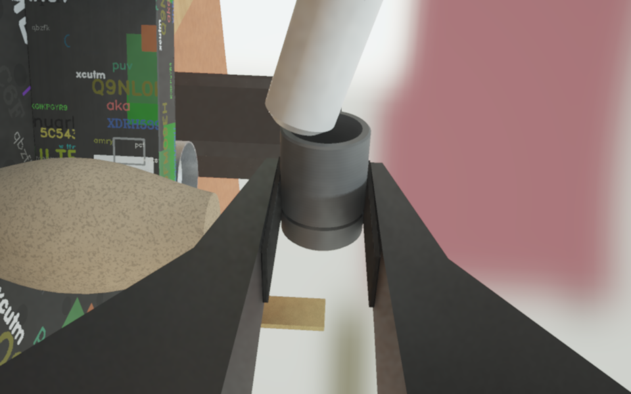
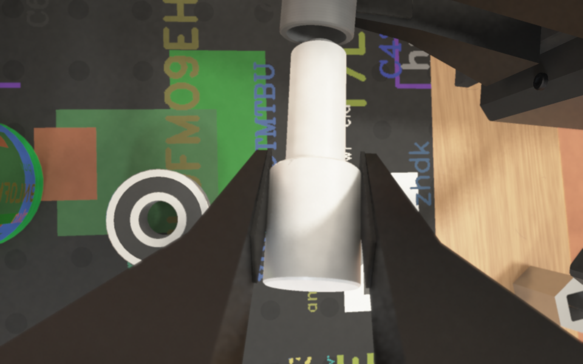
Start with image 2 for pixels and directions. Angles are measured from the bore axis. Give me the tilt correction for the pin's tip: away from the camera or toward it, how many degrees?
Toward the camera, 16.9°
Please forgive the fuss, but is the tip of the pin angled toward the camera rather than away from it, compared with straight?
No
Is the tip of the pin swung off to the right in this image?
No.
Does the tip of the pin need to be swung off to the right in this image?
Yes.
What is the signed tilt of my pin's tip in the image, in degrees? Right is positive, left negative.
-2.6°
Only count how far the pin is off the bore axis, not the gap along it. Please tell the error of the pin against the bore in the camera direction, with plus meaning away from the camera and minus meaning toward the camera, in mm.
+6 mm
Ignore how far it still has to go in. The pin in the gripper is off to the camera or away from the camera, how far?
Away from the camera, 6 mm.
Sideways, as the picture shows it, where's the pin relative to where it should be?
Too far right
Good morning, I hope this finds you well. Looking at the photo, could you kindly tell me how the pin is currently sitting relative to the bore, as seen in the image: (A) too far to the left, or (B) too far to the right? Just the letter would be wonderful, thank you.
B
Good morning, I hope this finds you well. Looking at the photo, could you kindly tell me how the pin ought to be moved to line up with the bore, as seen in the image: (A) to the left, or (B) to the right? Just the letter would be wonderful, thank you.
A
